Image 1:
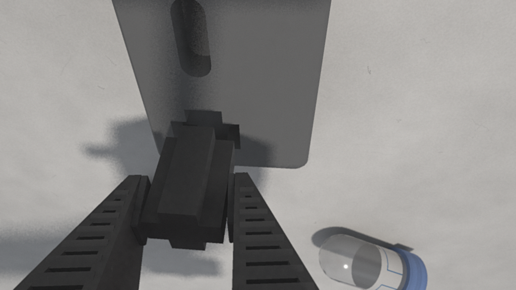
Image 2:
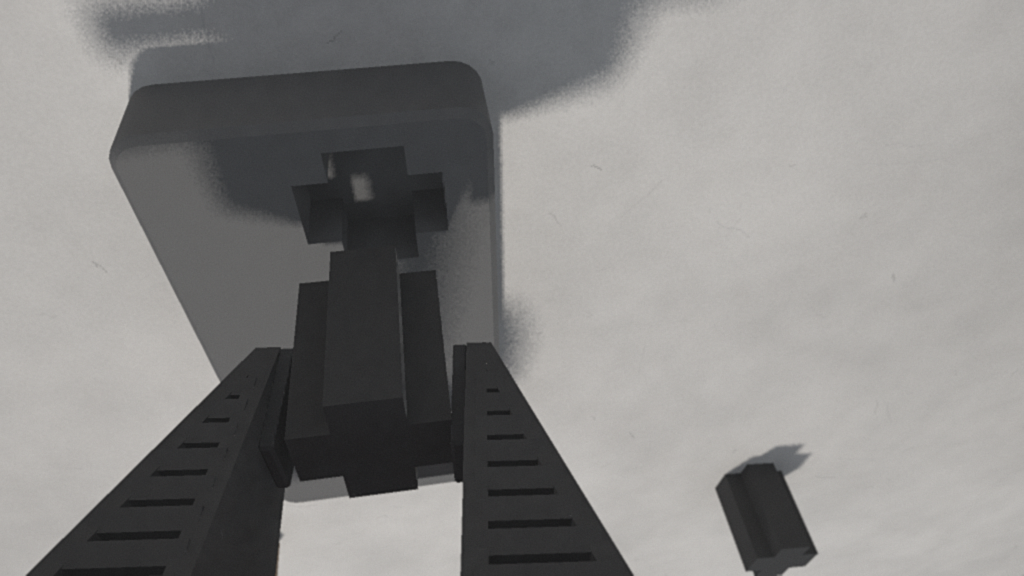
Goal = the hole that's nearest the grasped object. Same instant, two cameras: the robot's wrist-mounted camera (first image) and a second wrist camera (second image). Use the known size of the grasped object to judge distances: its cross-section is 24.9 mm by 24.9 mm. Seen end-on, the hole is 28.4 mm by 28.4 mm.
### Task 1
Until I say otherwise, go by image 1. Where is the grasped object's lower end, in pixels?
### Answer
(201, 148)

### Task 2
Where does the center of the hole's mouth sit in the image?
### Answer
(206, 135)

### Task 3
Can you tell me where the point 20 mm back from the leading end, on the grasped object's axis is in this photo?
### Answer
(191, 194)

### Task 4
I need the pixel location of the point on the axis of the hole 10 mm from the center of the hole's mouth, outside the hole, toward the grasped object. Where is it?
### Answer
(202, 153)

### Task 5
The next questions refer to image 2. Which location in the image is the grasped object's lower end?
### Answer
(372, 298)

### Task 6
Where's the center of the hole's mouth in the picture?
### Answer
(373, 209)

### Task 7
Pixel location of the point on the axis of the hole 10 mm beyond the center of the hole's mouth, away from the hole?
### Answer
(374, 244)

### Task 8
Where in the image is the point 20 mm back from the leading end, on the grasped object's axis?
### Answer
(373, 380)

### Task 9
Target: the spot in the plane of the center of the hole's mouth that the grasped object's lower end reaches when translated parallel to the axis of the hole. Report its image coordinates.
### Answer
(371, 243)

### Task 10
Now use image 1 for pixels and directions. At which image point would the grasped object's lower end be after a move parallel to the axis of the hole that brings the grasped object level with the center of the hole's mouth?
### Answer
(208, 120)

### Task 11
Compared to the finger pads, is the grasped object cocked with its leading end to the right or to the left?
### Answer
right

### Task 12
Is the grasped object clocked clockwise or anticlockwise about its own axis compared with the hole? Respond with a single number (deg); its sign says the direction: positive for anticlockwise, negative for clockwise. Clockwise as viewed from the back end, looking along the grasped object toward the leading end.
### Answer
-1

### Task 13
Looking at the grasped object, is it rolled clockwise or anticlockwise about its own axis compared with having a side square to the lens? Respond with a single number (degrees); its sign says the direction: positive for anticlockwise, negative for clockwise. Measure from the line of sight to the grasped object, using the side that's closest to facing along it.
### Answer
14

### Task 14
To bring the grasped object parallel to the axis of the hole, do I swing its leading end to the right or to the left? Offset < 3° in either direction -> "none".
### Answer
none

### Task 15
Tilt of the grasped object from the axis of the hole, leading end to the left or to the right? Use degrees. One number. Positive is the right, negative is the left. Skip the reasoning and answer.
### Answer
-1

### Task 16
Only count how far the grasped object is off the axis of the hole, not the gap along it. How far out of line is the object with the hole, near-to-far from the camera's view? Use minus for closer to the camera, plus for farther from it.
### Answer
-9.0 mm

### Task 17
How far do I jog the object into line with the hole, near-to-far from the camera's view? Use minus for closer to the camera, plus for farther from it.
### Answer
+9.0 mm

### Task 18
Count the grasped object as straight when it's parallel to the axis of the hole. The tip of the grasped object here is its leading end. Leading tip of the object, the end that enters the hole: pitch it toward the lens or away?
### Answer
Away

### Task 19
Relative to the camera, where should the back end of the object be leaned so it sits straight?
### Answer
Toward the camera
